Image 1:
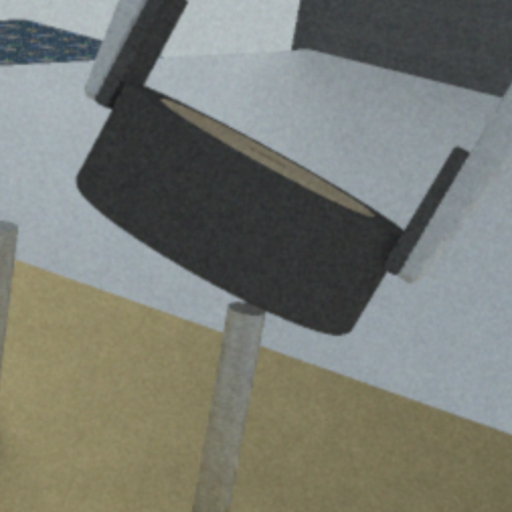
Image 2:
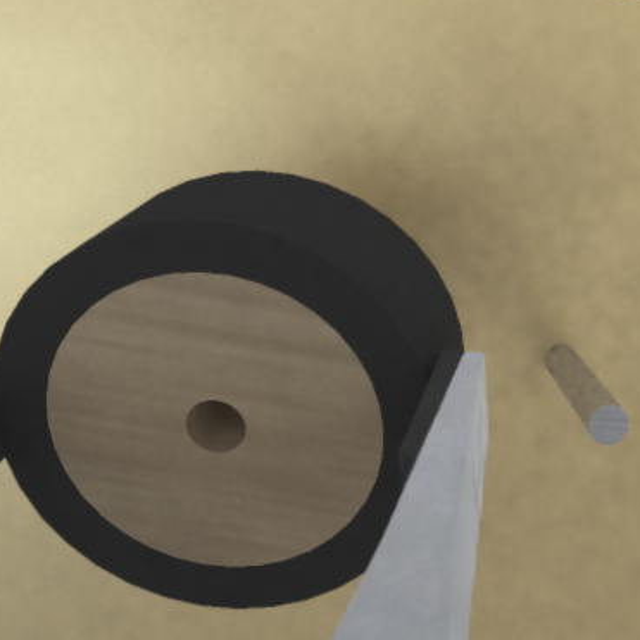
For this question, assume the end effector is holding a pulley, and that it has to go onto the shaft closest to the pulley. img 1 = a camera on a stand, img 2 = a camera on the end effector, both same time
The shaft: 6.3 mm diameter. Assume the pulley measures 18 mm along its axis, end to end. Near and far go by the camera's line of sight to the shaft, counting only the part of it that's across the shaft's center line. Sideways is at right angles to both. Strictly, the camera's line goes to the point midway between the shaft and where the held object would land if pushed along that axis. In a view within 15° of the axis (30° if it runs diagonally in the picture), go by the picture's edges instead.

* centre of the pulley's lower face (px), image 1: (210, 256)
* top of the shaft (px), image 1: (247, 308)
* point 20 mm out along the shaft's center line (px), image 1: (268, 189)
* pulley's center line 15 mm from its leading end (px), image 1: (259, 171)
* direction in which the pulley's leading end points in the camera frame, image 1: [-0.46, 0.85, 0.23]
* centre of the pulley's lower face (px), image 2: (276, 349)
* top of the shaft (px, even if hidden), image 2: (249, 399)
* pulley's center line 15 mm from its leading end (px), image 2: (225, 413)
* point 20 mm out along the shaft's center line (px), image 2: (229, 451)
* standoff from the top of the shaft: 9.7 mm
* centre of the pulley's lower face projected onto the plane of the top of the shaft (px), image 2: (282, 331)
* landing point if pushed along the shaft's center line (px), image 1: (201, 315)
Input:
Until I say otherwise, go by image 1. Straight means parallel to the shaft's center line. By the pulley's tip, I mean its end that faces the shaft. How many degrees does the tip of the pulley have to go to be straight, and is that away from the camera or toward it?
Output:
8°, away from the camera
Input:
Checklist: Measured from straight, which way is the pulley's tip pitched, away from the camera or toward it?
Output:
The tip is pitched 8° toward the camera.
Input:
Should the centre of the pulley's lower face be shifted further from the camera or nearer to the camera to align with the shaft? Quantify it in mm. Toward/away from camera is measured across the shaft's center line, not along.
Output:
further, 7.2 mm
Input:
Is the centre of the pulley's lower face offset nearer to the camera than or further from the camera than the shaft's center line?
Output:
nearer
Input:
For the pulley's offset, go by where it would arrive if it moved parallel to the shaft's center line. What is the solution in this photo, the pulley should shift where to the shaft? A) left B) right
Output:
B
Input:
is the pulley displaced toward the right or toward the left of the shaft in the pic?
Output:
toward the left
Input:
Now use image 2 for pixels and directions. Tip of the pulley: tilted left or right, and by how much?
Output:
Right by 10°
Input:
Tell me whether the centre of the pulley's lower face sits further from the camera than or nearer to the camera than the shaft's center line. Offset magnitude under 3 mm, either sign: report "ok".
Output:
nearer
